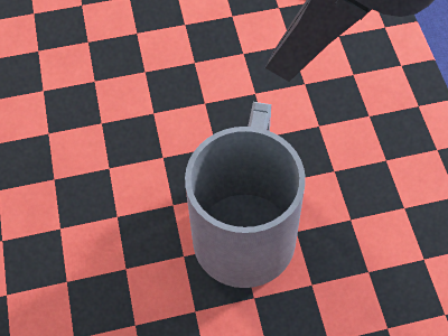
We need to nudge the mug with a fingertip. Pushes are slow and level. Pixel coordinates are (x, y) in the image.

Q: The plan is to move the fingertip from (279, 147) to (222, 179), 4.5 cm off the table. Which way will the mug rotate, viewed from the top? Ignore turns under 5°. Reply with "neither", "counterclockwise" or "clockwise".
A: counterclockwise
